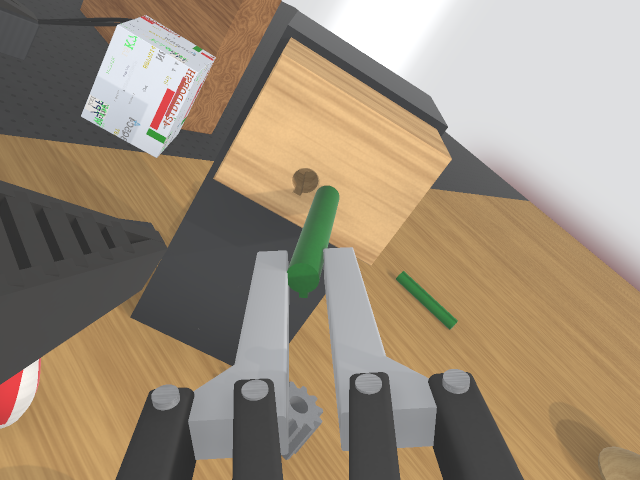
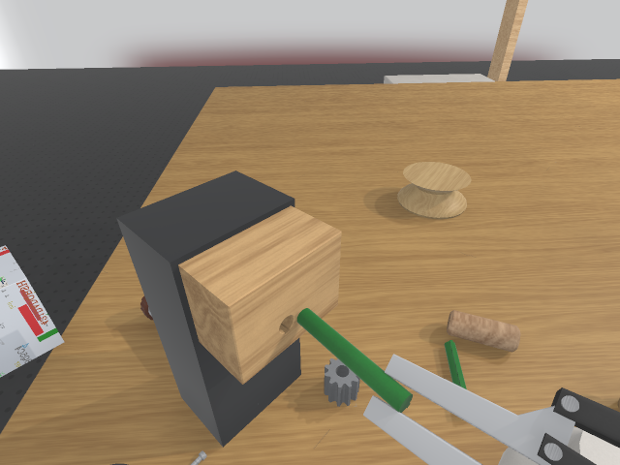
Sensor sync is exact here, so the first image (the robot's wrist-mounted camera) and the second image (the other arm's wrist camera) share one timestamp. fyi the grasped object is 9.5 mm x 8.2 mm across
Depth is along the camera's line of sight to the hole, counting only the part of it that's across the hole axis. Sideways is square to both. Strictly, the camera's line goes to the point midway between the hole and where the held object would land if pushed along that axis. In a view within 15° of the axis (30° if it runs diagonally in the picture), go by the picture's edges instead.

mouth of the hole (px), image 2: (287, 324)
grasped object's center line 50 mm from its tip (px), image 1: (306, 265)
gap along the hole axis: 1.6 mm
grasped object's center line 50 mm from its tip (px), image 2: (390, 390)
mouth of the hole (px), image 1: (305, 181)
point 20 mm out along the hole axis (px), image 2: (320, 349)
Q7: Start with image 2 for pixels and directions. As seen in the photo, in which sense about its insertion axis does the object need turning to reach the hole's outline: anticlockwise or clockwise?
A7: clockwise
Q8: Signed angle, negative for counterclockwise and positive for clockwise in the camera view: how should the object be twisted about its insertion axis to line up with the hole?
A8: 33°
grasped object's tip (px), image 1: (327, 197)
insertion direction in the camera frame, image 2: [-0.73, -0.39, 0.56]
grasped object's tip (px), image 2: (303, 315)
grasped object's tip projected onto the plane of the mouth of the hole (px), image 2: (301, 313)
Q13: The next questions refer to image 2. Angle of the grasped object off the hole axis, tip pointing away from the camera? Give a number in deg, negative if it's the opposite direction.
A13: +3
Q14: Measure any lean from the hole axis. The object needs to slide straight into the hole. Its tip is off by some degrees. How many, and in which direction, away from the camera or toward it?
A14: 3 degrees, away from the camera.
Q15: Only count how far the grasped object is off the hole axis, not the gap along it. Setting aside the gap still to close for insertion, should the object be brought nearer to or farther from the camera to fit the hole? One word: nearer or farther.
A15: nearer
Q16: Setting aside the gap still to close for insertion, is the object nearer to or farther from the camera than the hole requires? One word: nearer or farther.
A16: farther
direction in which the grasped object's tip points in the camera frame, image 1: [0.12, -0.41, 0.90]
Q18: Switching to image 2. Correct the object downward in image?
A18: Yes
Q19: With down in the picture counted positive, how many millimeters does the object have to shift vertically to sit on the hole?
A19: 7.4 mm
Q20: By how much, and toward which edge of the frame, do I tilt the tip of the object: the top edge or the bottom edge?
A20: 4° toward the bottom edge
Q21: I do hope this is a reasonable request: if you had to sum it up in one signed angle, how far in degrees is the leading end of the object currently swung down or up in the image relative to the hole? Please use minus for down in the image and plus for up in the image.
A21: +4°
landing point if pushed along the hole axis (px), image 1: (327, 195)
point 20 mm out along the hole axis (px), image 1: (300, 206)
